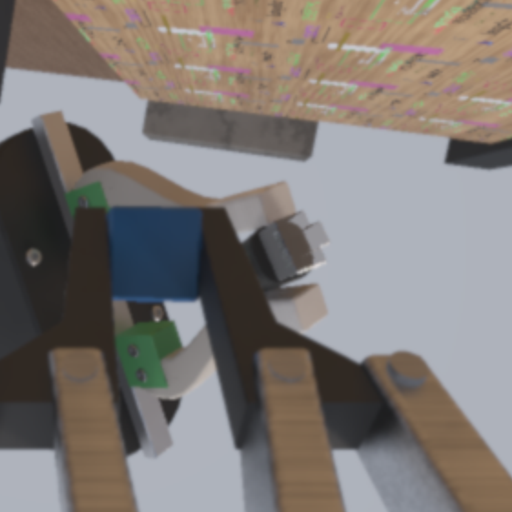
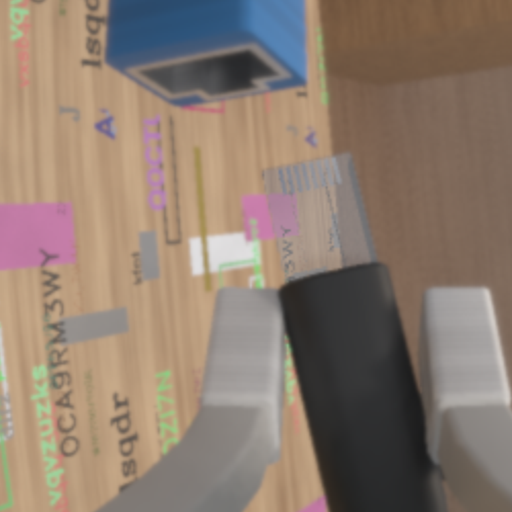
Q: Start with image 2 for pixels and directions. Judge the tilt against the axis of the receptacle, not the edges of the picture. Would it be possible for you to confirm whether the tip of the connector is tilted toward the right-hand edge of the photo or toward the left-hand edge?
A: It is tilted toward the left-hand edge.
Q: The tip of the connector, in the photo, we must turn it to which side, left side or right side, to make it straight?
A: right
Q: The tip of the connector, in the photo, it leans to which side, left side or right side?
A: left
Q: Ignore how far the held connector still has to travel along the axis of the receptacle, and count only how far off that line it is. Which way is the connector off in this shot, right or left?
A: It's off to the right.
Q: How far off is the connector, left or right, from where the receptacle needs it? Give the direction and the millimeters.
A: 10.7 mm right
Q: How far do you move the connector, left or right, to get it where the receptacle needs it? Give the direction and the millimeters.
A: 10.7 mm left
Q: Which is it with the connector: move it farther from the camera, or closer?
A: Move it closer to the camera, 30.2 mm.
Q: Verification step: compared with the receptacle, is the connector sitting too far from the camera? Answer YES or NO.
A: YES
